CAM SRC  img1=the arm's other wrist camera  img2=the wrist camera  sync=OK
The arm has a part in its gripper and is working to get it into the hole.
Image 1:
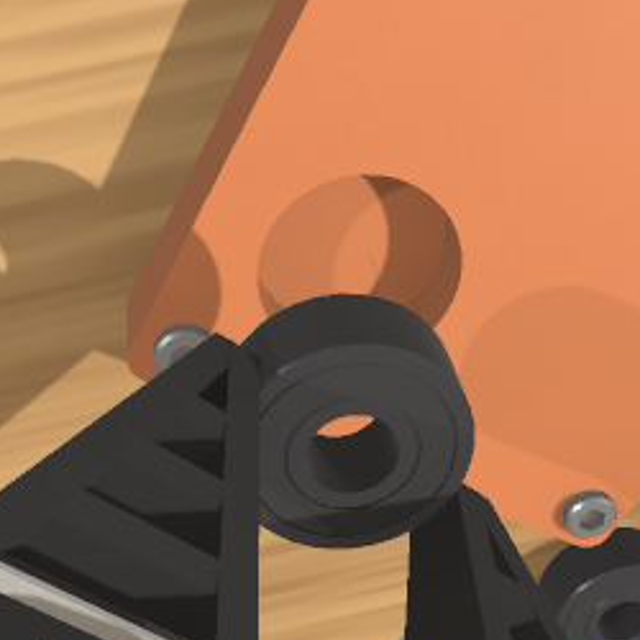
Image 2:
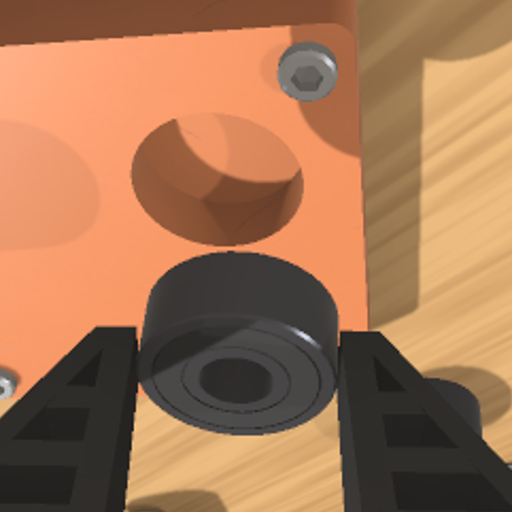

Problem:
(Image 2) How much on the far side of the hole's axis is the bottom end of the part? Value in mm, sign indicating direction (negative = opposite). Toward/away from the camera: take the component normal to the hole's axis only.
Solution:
-3.5

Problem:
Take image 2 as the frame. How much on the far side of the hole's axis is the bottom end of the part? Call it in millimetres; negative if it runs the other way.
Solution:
-3.5

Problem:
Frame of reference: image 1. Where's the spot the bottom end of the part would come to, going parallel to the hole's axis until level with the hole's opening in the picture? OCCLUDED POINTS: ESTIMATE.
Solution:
(305, 271)

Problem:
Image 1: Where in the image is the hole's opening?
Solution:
(360, 274)

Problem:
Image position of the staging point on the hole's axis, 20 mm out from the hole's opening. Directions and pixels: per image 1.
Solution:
(393, 371)

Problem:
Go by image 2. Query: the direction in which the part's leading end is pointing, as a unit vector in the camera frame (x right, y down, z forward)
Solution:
[0.07, -0.81, 0.58]

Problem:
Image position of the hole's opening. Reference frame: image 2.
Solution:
(217, 184)

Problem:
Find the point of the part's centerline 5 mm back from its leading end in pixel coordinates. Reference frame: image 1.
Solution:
(346, 430)

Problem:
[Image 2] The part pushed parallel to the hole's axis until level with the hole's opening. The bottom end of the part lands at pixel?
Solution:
(257, 168)

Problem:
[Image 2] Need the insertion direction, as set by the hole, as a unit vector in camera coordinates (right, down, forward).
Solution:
[0.07, -0.81, 0.58]

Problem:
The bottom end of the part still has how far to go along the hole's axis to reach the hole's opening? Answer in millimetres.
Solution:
25.3 mm

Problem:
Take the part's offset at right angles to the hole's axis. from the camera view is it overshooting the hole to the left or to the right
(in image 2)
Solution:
to the right

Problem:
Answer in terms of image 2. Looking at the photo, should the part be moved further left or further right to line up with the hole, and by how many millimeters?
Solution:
Further left, 5.0 mm

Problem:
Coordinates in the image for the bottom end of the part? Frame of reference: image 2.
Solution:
(242, 319)

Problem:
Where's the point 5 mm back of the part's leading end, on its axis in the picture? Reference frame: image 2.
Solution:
(238, 354)

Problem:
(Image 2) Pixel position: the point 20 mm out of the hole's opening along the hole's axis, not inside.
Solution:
(201, 299)

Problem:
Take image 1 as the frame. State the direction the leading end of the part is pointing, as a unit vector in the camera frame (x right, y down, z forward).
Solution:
[-0.15, -0.62, 0.77]

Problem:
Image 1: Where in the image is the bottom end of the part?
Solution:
(338, 399)

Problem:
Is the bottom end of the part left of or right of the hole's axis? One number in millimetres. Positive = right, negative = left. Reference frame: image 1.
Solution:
-5.7
